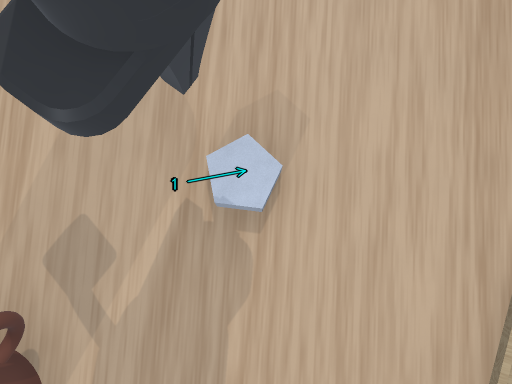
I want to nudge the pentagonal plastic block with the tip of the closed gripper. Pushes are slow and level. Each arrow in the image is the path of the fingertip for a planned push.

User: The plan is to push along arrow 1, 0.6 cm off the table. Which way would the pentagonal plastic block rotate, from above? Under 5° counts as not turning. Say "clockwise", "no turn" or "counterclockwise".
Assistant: clockwise

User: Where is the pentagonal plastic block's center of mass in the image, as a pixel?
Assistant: (243, 175)
